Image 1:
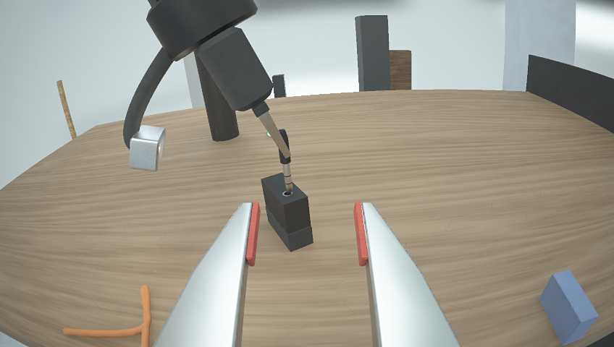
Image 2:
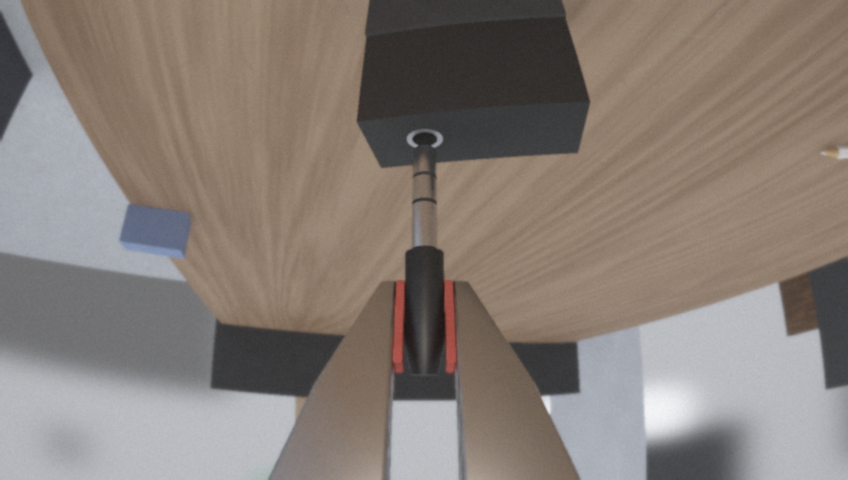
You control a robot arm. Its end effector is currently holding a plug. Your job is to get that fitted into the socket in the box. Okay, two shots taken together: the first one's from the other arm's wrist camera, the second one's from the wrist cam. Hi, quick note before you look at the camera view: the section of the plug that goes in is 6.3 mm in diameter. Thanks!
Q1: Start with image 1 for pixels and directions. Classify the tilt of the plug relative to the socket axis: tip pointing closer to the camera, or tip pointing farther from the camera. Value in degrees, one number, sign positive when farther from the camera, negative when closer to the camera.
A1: 0.0
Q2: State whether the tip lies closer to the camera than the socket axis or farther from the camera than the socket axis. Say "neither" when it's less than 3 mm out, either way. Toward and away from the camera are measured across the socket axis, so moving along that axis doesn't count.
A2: neither
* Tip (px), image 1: (289, 191)
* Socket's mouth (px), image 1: (287, 193)
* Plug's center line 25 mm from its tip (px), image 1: (286, 166)
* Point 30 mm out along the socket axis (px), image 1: (283, 163)
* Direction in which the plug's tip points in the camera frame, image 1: [0.09, 0.89, 0.45]
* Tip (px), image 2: (424, 148)
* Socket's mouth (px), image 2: (424, 139)
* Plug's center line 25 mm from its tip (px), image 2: (424, 234)
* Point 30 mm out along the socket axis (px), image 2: (424, 244)
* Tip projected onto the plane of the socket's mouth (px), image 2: (424, 143)
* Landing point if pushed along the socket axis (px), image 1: (289, 192)
